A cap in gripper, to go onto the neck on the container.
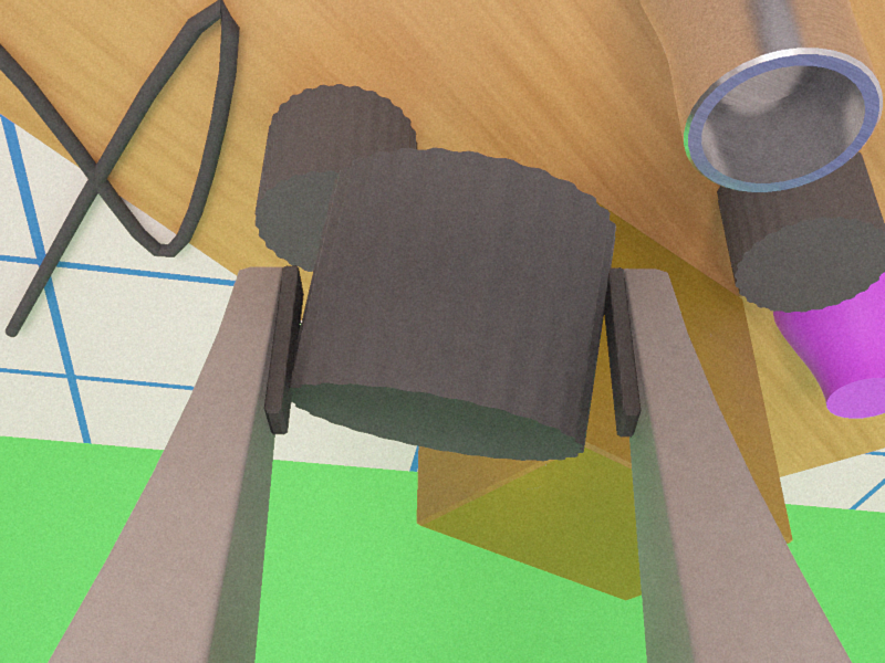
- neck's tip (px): (781, 128)
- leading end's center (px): (473, 215)
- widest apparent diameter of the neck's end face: 205 px
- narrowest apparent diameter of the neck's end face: 135 px
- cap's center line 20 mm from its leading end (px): (435, 418)
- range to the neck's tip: 10.9 cm
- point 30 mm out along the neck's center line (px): (849, 375)
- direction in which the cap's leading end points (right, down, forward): [0.18, -0.94, 0.28]
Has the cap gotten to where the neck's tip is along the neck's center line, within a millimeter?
no
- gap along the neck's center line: 11.5 mm
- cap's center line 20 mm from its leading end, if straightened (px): (475, 393)
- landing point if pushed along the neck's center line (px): (472, 131)
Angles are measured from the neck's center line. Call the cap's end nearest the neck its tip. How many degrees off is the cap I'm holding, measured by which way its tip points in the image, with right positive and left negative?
14°
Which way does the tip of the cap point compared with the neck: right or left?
Right
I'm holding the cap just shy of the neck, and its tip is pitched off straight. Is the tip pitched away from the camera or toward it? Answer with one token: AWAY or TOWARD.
TOWARD
